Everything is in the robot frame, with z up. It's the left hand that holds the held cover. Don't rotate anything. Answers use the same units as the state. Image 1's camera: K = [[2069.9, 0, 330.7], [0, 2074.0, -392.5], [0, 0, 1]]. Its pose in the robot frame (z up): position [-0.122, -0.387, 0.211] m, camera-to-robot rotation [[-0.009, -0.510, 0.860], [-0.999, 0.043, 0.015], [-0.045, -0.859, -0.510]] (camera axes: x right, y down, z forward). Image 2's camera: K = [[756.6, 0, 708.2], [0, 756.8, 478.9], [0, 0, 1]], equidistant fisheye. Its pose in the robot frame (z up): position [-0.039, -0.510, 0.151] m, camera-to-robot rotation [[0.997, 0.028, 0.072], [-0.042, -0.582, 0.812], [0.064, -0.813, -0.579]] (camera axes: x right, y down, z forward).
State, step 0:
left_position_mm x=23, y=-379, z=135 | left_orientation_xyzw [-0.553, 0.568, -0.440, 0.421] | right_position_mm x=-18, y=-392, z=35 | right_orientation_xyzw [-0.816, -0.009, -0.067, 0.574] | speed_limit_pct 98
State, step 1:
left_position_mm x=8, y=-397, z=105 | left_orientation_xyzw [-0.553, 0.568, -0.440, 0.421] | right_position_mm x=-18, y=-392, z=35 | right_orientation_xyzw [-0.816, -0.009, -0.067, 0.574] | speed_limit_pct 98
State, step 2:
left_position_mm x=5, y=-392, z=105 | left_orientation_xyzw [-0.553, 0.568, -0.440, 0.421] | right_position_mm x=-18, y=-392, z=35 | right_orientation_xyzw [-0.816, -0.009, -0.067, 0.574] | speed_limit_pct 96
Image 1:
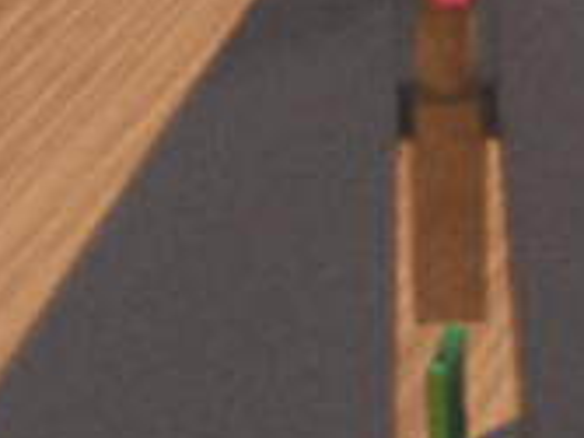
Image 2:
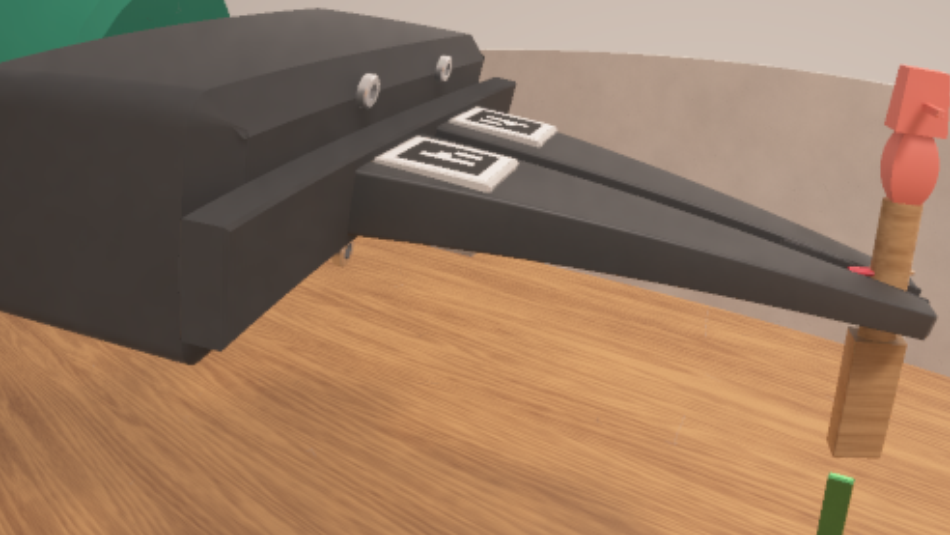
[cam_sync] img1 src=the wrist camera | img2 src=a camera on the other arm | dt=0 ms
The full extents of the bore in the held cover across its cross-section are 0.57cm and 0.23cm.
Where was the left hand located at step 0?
x=23, y=-379, z=135
